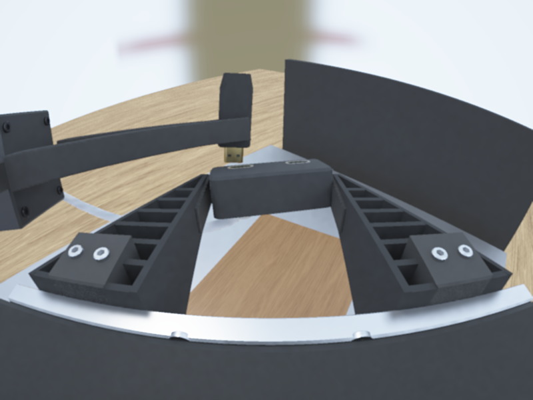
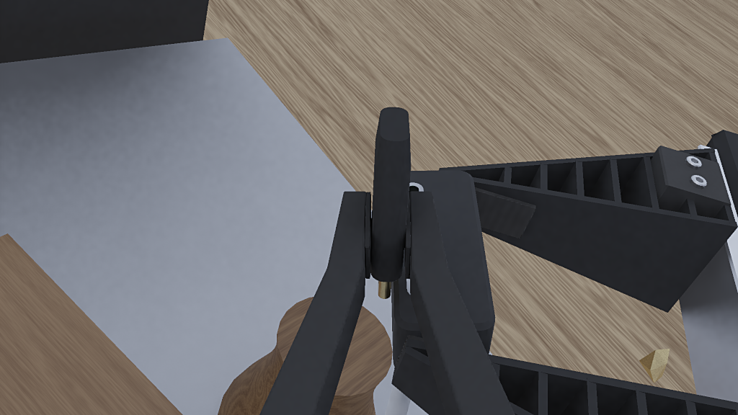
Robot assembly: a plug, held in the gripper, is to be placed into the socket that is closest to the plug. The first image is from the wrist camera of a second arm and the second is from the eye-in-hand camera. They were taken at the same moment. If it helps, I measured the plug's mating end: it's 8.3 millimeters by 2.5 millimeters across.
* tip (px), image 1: [233, 162]
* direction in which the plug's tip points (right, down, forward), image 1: [-0.06, 0.94, 0.34]
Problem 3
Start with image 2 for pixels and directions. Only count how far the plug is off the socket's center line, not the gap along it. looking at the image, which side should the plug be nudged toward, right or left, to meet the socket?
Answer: right
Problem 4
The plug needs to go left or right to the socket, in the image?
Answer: Right
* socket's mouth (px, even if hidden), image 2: [418, 277]
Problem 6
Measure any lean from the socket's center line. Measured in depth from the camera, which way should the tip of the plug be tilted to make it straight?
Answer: Away from the camera
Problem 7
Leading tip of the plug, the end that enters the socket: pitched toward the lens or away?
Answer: Toward the lens
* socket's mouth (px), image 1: [240, 166]
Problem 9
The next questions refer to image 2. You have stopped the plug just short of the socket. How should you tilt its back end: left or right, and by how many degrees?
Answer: Left, 2°
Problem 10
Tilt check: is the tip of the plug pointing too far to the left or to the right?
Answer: left
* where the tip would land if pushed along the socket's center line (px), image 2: [384, 287]
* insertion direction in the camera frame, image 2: [0.01, 0.73, 0.69]
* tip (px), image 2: [384, 285]
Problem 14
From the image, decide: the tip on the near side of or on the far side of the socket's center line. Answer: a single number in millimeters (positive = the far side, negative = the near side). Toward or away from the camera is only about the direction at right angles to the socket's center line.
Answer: -2.9
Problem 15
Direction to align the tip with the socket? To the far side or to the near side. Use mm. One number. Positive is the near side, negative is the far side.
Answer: -2.9
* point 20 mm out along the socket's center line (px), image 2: [423, 206]
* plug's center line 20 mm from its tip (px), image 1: [235, 116]
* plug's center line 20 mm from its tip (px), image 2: [389, 206]
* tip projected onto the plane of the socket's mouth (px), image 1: [233, 163]
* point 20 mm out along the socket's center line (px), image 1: [237, 117]
